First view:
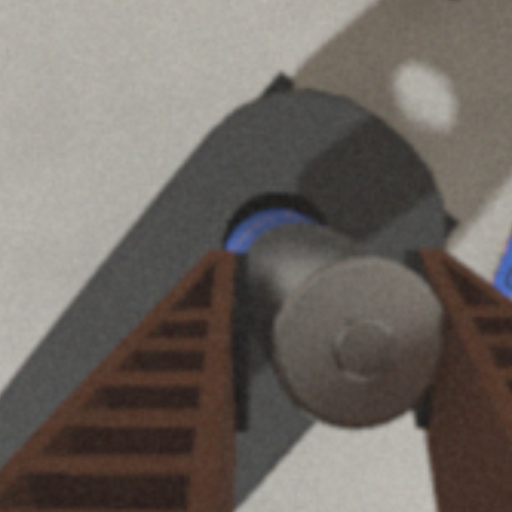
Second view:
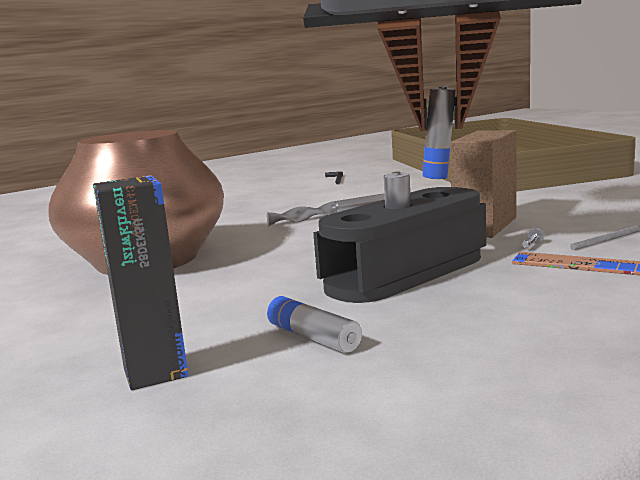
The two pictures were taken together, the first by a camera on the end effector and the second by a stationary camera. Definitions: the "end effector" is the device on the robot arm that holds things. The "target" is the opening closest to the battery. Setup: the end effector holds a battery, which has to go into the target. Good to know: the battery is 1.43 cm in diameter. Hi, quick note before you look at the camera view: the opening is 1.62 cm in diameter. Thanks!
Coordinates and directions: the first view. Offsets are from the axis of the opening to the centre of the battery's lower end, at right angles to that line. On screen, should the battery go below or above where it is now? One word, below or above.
above

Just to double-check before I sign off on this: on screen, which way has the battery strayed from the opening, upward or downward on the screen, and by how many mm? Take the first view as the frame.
Downward, 1 mm

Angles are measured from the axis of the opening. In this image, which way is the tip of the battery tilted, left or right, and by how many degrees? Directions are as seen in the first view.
Left, 7 degrees

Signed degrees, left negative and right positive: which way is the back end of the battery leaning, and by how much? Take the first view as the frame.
+7°

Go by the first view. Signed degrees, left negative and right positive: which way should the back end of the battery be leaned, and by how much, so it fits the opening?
-7°
